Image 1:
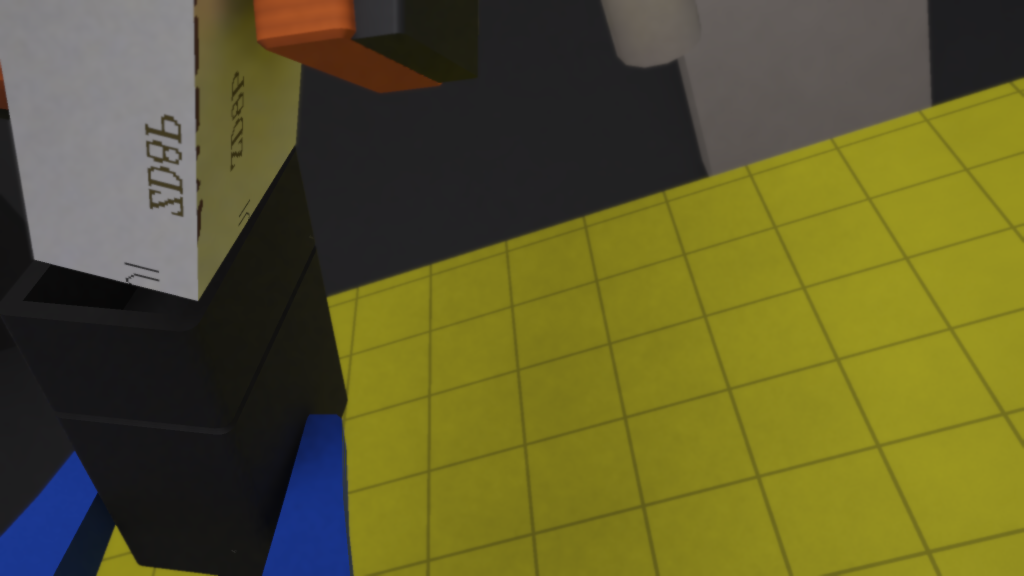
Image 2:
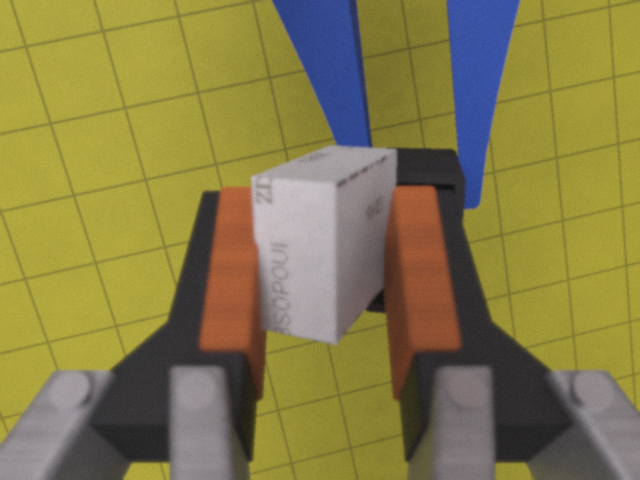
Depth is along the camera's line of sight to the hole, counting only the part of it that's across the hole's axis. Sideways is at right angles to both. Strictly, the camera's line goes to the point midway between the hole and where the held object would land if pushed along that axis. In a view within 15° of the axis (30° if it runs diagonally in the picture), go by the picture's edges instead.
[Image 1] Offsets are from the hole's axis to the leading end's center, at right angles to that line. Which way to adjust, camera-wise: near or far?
Far.

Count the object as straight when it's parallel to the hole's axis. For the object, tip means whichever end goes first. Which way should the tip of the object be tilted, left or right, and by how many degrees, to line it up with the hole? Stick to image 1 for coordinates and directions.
Right, 12 degrees

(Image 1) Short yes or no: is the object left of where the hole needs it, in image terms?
No
